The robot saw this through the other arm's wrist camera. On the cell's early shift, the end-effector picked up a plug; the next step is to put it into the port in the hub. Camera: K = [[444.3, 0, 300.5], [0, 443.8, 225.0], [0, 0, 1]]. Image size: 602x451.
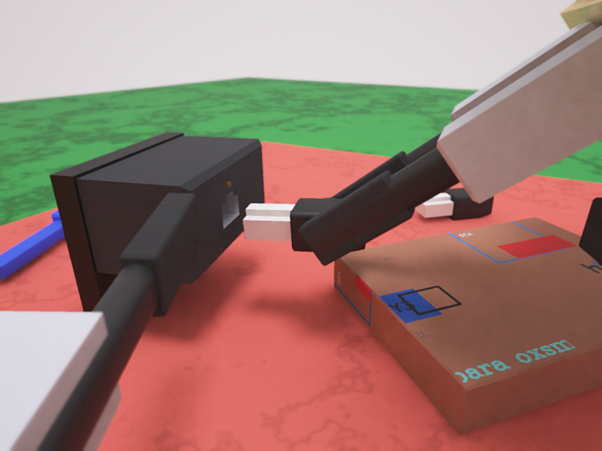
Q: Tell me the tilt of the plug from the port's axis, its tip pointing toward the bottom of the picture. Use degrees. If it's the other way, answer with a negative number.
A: 3
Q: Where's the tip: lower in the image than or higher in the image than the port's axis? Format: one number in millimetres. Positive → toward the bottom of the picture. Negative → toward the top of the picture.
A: 3.2
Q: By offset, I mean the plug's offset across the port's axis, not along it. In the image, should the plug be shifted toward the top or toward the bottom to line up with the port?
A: Toward the top
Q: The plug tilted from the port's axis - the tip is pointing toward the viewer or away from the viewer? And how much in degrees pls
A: toward, 2 degrees
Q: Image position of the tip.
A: [249, 222]
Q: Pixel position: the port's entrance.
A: [230, 210]
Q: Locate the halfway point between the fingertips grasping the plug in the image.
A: [326, 229]
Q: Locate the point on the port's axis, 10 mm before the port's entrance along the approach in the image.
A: [260, 213]
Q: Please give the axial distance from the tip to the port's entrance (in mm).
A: 6.0 mm
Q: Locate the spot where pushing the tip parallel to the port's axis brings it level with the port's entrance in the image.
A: [231, 221]
